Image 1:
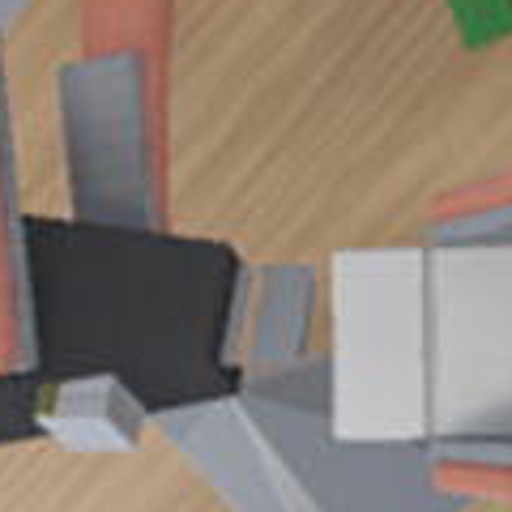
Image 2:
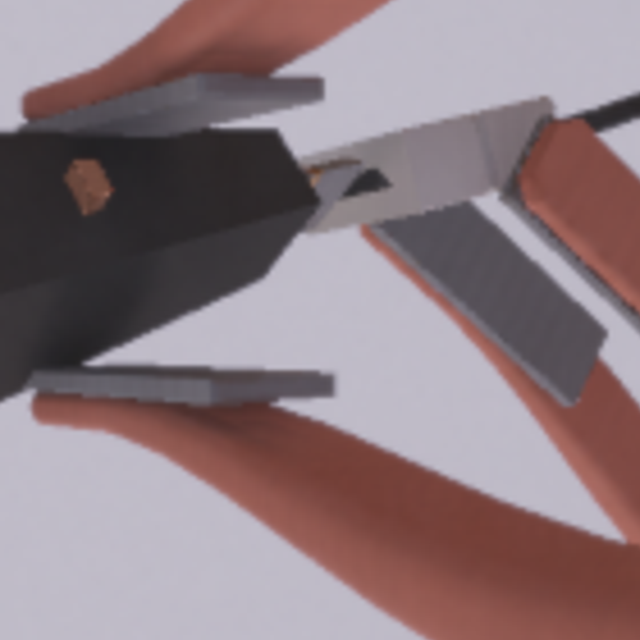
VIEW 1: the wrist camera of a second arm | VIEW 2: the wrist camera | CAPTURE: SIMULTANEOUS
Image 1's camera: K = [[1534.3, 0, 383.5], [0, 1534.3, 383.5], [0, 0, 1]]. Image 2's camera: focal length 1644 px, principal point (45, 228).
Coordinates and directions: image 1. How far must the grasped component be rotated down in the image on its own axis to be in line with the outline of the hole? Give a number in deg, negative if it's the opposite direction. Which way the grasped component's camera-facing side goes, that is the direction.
27
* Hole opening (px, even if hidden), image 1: (348, 345)
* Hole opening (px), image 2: (351, 185)
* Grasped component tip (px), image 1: (308, 317)
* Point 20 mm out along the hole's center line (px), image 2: (206, 221)
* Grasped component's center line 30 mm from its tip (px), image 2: (105, 246)
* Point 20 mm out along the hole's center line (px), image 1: (187, 350)
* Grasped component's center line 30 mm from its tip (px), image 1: (75, 324)
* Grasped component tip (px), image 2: (336, 188)
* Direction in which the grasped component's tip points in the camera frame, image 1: [0.95, -0.02, -0.31]
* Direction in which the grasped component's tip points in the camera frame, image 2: [0.85, -0.20, 0.48]
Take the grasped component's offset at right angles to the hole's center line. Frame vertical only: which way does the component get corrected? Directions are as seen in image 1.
Toward the bottom
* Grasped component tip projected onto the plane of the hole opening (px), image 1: (347, 315)
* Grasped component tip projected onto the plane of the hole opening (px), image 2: (370, 180)
